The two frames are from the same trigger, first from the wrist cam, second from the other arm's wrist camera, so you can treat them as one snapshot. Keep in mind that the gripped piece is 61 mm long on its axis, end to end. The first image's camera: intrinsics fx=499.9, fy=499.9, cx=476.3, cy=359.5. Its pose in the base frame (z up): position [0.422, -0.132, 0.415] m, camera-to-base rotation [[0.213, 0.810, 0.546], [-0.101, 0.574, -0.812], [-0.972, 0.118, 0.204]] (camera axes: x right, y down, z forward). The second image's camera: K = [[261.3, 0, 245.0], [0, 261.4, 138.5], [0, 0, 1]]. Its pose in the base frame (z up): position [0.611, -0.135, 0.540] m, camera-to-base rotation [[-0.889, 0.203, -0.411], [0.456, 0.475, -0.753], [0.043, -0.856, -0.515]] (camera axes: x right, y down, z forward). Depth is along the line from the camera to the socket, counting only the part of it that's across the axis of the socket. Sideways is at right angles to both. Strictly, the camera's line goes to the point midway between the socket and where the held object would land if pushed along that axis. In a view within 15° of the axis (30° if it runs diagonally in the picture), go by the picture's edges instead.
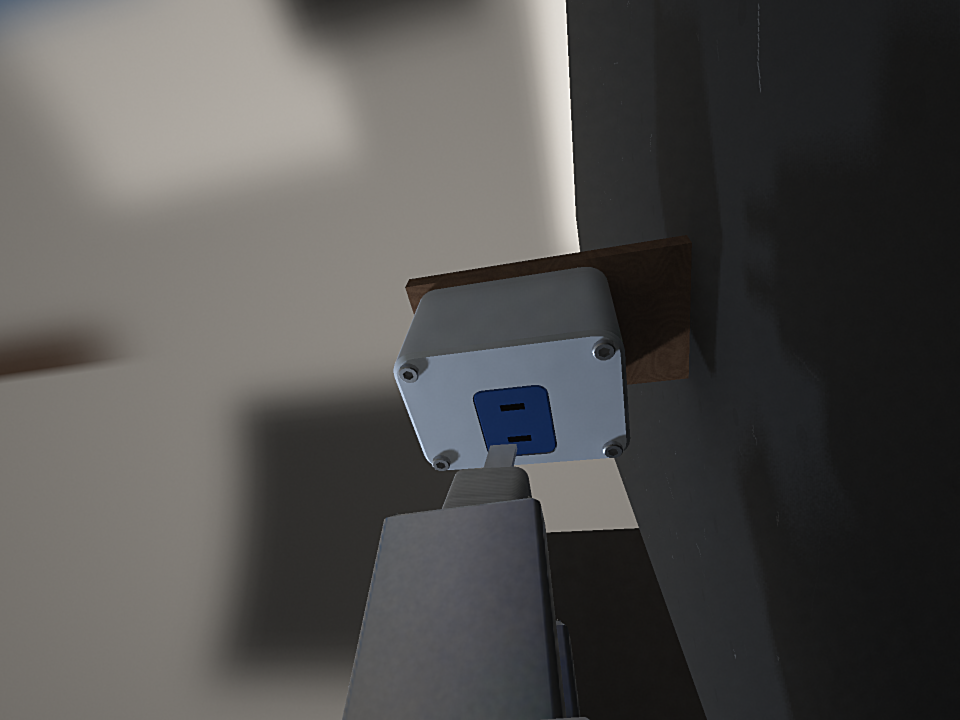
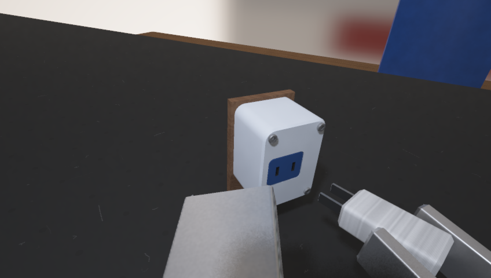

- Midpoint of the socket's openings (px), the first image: (516, 423)
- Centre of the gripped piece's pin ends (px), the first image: (508, 469)
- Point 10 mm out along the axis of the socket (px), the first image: (514, 447)
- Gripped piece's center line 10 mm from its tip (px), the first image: (502, 494)
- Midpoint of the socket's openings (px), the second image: (285, 168)
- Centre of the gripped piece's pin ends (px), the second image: (325, 191)
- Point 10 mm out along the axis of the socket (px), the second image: (294, 177)
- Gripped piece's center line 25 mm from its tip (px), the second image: (365, 215)
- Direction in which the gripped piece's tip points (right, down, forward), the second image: [-0.67, -0.38, 0.64]
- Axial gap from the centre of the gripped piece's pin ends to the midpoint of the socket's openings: 27 mm
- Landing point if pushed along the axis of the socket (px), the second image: (297, 166)
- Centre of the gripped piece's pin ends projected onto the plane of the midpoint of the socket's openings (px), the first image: (512, 397)
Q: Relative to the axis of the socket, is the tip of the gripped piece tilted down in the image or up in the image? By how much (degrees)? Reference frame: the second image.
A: 12.0° down
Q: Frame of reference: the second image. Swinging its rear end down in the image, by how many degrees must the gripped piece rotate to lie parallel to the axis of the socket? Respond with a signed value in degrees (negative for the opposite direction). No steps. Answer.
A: 12.0
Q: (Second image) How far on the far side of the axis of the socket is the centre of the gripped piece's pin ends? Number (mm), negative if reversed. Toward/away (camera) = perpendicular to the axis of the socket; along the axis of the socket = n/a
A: 7
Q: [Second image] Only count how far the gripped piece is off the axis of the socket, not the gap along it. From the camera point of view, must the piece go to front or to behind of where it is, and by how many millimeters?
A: To front, 7 mm
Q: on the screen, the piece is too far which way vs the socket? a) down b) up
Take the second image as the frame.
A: b
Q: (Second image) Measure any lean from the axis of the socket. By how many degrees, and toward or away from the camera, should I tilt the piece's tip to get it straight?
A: 8.5 degrees, away from the camera.
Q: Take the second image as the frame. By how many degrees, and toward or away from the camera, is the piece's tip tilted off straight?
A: 8.5 degrees, toward the camera.
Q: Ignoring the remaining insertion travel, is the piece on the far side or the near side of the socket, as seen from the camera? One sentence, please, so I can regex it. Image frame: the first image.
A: It is on the near side.
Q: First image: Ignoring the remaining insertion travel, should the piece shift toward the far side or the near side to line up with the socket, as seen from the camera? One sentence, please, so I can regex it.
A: It should shift toward the far side.
